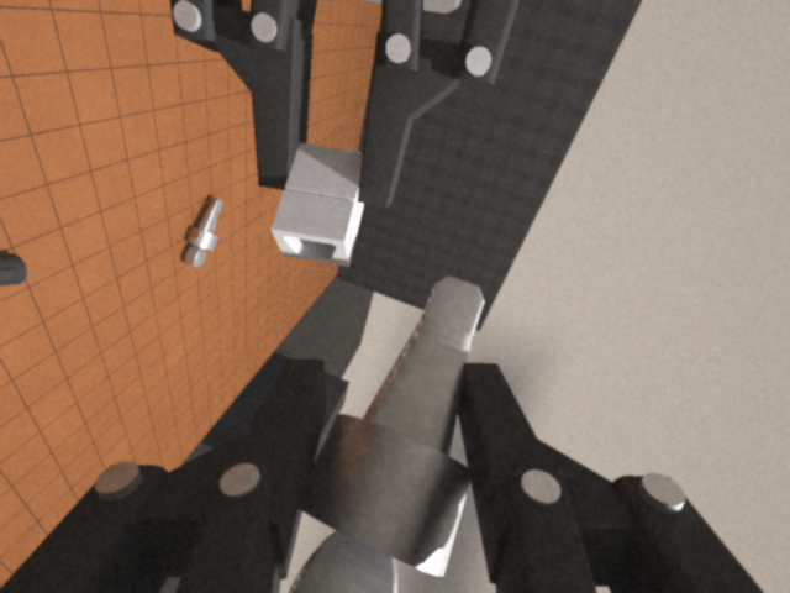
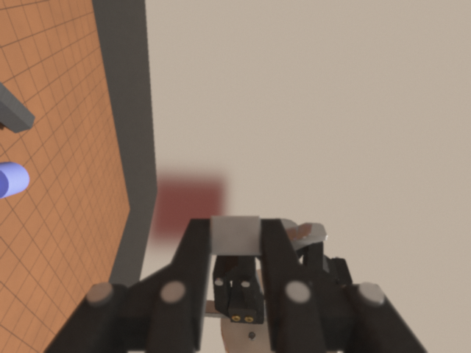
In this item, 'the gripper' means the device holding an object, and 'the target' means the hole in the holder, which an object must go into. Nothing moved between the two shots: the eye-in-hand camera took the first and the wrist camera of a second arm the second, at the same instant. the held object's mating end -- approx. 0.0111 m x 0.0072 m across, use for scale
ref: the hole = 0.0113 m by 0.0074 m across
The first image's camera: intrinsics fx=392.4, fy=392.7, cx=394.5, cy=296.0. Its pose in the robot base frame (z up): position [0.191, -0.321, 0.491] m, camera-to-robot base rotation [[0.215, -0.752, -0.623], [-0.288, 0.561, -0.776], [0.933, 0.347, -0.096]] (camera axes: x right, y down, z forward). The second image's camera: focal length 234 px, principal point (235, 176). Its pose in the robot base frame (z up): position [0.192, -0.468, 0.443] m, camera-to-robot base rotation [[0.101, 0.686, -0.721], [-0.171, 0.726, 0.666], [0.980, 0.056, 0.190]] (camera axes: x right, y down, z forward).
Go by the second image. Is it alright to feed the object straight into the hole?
No. Tilt the object's rear end 13° right and 4° toward the top of the picture, pivoting on its leading end. Shift the object 33.7 mm left and 3.5 mm toward the bottom of the picture. Then push it straight in.
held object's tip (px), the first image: (461, 286)
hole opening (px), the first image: (312, 249)
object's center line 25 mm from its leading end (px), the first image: (422, 389)
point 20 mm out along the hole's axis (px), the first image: (287, 336)
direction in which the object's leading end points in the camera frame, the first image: [0.38, -0.82, 0.44]
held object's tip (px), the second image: (318, 229)
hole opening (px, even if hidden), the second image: (235, 238)
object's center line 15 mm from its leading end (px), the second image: (300, 235)
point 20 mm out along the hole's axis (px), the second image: (235, 240)
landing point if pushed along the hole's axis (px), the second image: (319, 229)
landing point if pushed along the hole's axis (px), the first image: (462, 281)
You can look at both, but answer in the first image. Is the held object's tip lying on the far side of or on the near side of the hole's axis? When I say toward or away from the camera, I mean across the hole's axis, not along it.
far side
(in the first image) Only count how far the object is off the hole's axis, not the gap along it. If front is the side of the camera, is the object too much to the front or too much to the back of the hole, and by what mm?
Too much to the back, 1.5 mm.
